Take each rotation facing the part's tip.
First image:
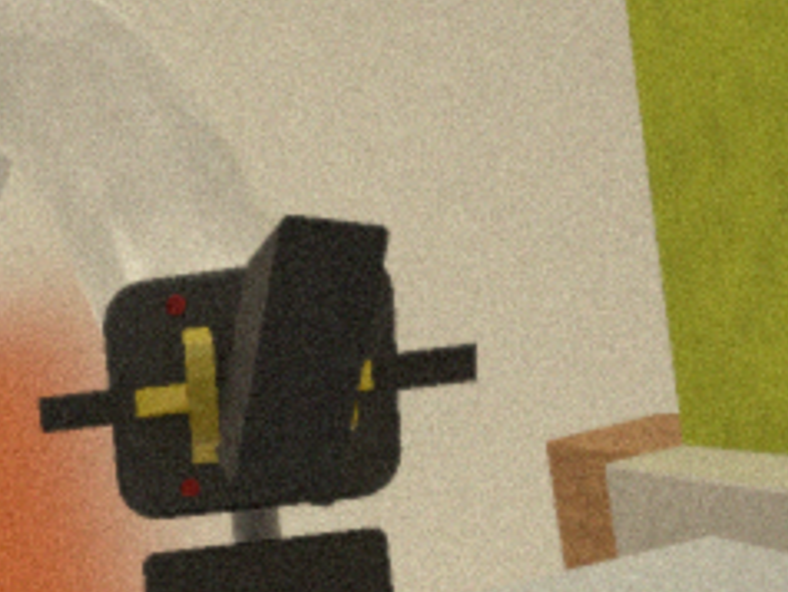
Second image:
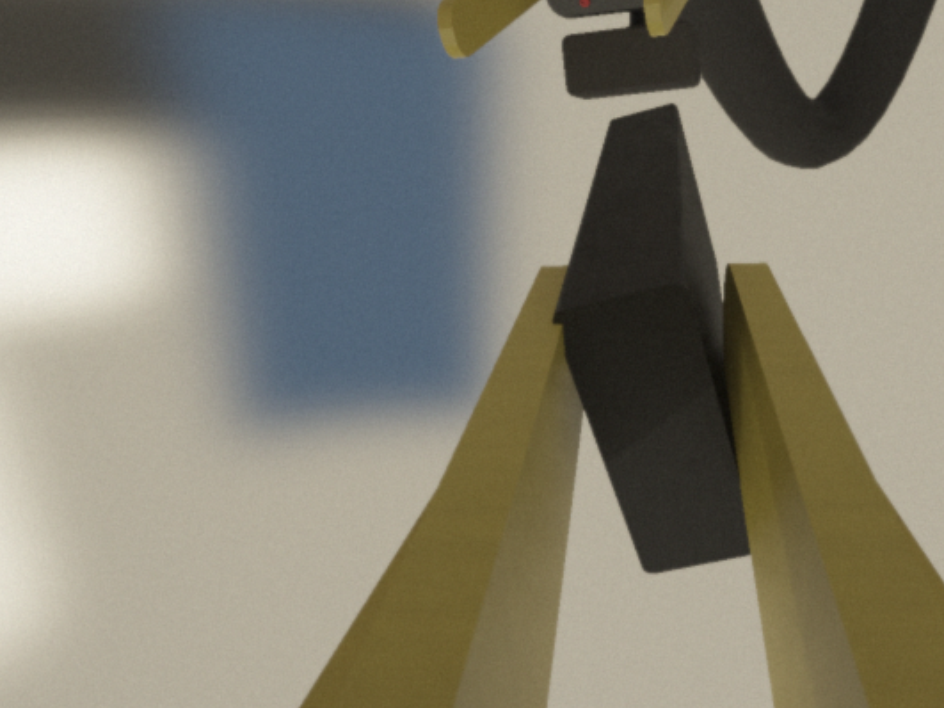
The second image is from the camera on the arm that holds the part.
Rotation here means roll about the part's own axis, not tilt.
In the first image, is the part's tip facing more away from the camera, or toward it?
Toward
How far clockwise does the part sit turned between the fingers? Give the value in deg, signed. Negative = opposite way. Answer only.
14
